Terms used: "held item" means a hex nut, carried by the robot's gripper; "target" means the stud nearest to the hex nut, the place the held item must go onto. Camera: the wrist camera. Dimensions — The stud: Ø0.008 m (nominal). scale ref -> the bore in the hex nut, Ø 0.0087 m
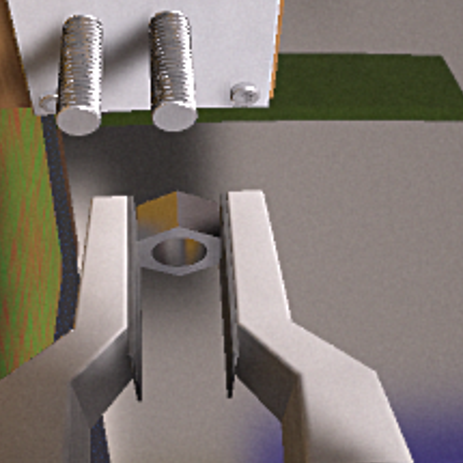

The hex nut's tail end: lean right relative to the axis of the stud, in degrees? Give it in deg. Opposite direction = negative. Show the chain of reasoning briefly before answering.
Leading end at (177,216)
10 mm back along its center line: (180,270)
If it were straight, that would be at (180,270)
The difference has a component of 0.0 px right
At about 6.52 px/mm, that's 0.0 / 6.52 = 0.0 mm
Its tail end leans asin(0.0 / 10) = 0° that way
Answer: 0
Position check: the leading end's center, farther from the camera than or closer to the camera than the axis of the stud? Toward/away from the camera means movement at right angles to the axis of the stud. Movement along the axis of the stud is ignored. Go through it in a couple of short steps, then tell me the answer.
Leading end at (177,216), stud at (174,117)
Gap along the axis ≈ 18.4 mm
Pushed straight on, it lands at (174,128)
Its miss has a component of 11.0 px farther from the camera
Scale that way ≈ 3.77 px/mm
Offset = 11.0 / 3.77 = 2.9 mm
Answer: farther
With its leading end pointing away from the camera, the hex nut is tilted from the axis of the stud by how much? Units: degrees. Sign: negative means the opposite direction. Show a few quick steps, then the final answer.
Leading end at (177,216)
10 mm back along its center line: (180,270)
If it were straight, that would be at (180,270)
The difference has a component of 0.0 px closer to the camera
At about 3.24 px/mm, that's 0.0 / 3.24 = 0.0 mm
Its tail end leans asin(0.0 / 10) = 0° that way
Answer: 0
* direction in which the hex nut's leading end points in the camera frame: [0.00, -0.88, 0.48]
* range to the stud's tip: 13.1 cm
